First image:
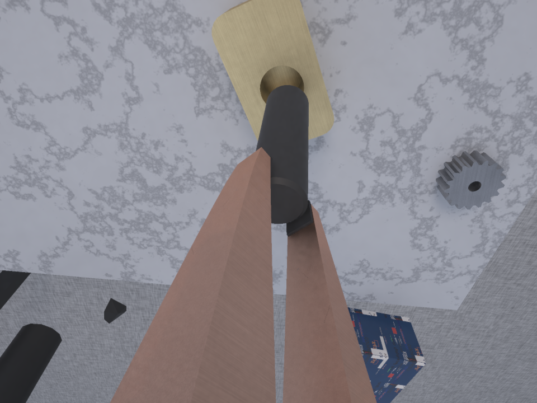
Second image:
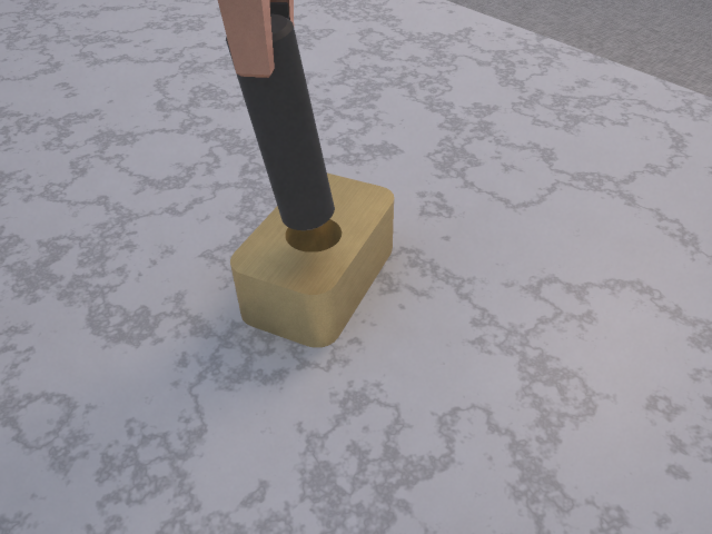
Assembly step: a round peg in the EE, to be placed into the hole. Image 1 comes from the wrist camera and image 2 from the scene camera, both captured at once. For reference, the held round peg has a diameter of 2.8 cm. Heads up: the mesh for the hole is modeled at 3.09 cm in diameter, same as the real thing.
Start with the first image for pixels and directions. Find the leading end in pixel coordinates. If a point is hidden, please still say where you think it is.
[287, 104]

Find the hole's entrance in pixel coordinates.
[281, 88]

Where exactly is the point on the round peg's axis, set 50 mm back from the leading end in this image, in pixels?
[282, 145]

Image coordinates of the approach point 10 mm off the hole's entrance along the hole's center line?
[282, 93]

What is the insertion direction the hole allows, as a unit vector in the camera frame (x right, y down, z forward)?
[0.03, -0.57, 0.82]

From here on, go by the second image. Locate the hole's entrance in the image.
[313, 233]

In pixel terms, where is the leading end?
[308, 215]

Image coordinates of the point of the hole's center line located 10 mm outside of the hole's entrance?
[312, 219]

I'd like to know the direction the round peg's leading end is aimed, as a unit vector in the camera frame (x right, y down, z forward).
[0.15, 0.70, 0.70]

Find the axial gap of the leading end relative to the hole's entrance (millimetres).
18 mm

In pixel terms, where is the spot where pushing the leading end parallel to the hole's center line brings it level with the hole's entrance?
[310, 241]

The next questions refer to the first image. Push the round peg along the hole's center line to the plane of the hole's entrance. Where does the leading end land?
[287, 96]

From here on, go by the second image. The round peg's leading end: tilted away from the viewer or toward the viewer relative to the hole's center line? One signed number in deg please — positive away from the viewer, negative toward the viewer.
2

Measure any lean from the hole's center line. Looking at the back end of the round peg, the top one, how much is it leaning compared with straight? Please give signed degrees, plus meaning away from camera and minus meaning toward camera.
-2°

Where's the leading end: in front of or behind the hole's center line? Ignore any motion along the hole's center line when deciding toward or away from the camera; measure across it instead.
in front

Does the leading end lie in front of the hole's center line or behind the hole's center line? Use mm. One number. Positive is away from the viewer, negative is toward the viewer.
-6

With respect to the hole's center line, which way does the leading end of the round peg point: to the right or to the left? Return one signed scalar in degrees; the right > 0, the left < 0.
8

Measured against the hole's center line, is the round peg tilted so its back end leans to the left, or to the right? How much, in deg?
left, 8 degrees
